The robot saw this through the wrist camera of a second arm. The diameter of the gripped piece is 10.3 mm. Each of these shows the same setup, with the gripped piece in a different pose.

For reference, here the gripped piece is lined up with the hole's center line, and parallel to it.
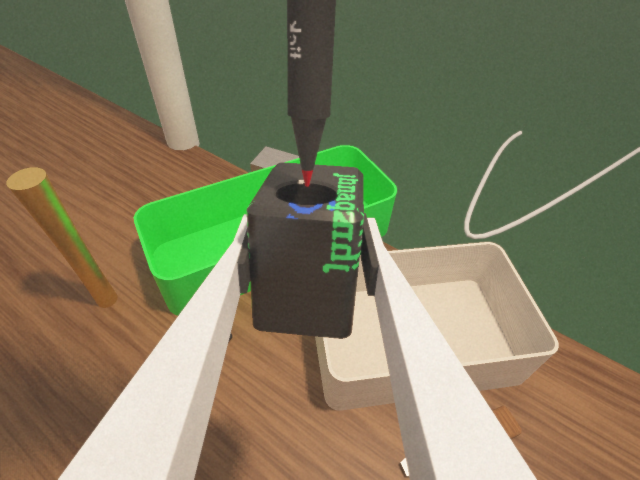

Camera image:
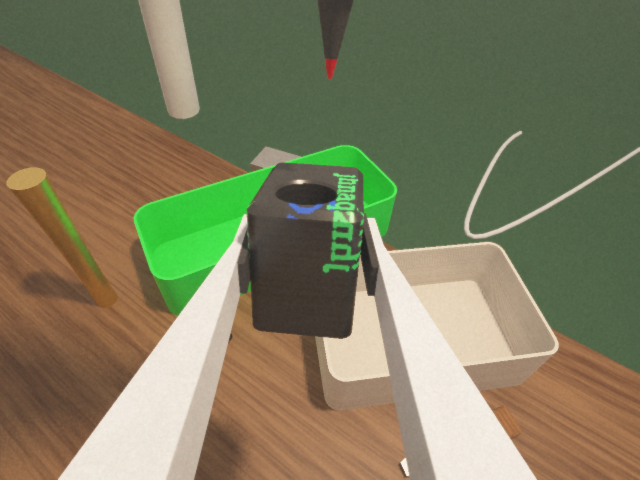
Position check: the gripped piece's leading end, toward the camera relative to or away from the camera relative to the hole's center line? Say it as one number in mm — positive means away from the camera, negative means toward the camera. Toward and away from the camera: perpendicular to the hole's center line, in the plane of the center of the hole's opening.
8
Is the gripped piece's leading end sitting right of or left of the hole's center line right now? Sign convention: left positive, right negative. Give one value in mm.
-5
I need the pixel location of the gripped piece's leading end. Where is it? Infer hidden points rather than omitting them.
(329, 78)
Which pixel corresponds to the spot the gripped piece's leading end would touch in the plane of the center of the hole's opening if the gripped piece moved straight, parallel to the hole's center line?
(324, 182)

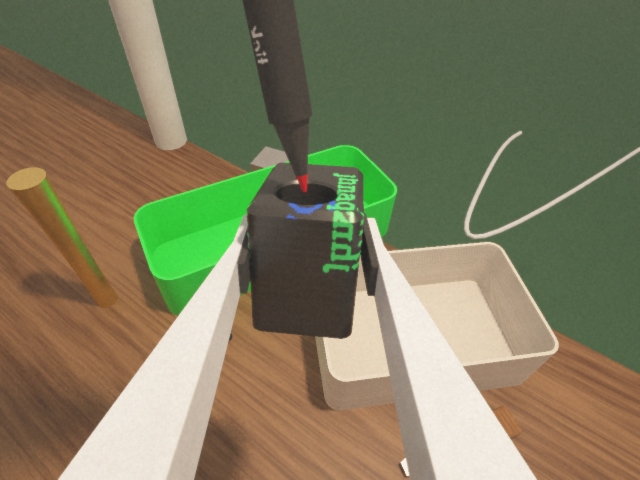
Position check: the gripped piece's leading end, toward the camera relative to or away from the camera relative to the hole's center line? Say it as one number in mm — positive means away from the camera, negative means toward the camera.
-4
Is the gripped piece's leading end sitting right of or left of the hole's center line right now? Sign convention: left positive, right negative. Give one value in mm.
1
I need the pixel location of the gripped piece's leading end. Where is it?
(304, 191)
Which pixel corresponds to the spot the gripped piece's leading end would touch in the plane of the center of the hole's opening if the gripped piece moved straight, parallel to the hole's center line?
(304, 197)

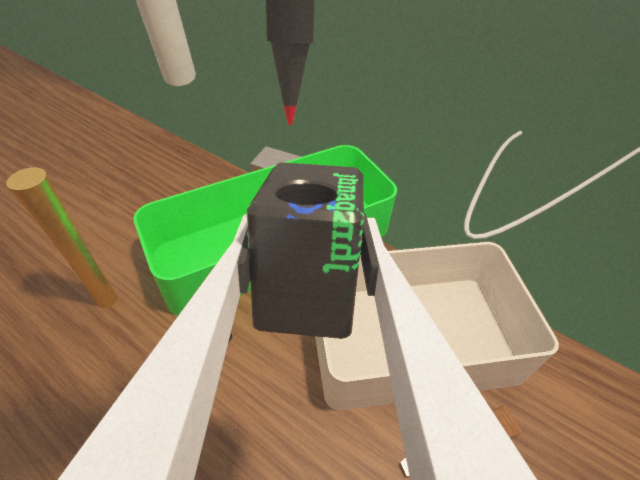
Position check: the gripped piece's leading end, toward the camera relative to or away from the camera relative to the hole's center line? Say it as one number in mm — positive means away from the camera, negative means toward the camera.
1
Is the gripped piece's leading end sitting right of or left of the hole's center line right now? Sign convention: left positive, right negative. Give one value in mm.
4
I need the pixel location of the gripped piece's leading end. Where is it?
(290, 124)
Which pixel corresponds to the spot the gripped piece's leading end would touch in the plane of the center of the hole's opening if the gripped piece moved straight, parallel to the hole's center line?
(289, 190)

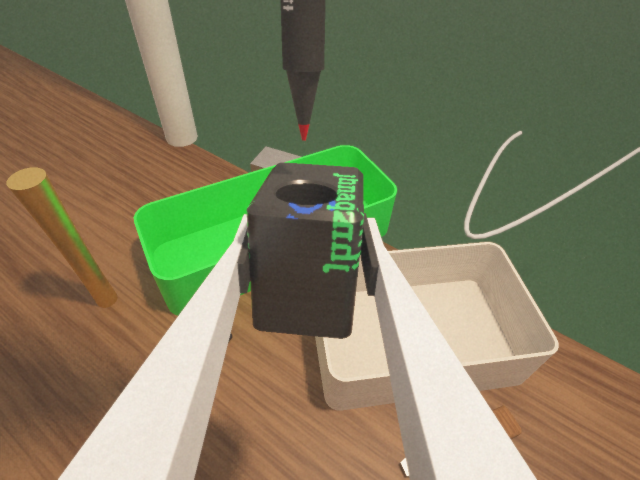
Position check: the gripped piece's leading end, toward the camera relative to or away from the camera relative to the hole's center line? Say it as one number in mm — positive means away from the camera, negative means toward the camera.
10
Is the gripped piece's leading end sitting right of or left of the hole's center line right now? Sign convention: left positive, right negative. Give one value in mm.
1
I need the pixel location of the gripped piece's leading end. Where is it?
(303, 140)
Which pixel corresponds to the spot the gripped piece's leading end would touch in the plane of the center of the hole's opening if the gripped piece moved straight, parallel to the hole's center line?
(303, 178)

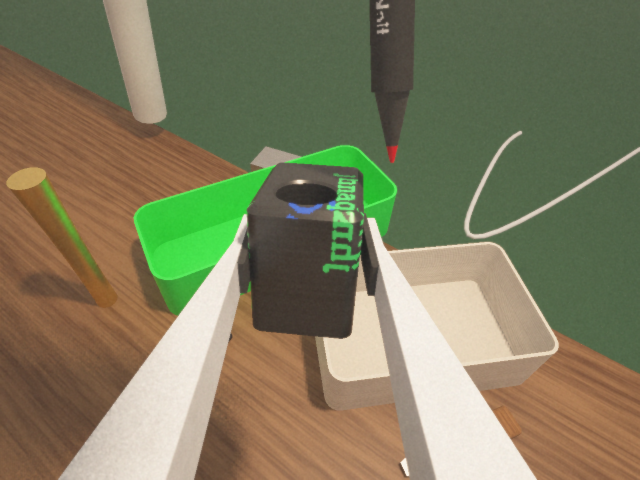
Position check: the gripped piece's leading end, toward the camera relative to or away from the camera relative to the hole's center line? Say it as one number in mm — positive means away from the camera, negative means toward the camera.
7
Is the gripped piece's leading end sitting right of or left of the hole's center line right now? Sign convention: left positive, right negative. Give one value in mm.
-22
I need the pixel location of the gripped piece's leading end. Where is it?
(392, 162)
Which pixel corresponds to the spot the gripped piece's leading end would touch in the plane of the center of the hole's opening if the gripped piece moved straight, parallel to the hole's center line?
(388, 187)

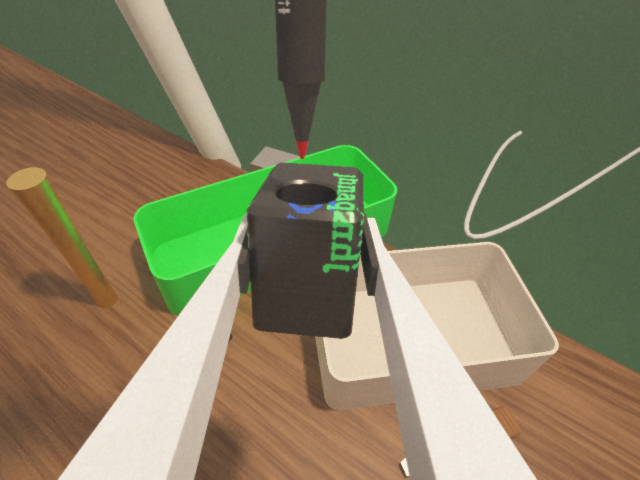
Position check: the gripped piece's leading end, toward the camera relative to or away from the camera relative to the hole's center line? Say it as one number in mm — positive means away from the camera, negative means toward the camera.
-4
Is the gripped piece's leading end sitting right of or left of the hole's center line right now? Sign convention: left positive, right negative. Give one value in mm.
1
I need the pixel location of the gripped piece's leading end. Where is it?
(302, 158)
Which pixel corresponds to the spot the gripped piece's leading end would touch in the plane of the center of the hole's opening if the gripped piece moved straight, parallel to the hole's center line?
(301, 196)

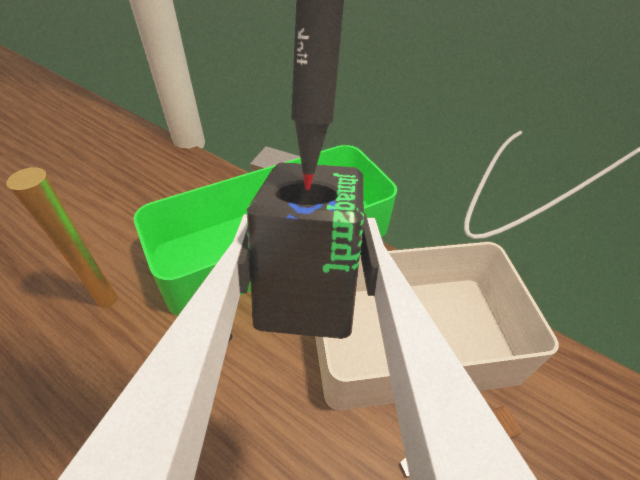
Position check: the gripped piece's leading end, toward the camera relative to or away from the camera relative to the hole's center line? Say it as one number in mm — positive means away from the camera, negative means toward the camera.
1
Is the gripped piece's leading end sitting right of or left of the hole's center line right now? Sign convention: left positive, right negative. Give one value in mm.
0
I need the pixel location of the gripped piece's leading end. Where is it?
(307, 189)
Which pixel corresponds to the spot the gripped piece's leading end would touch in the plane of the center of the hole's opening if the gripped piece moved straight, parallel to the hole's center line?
(307, 189)
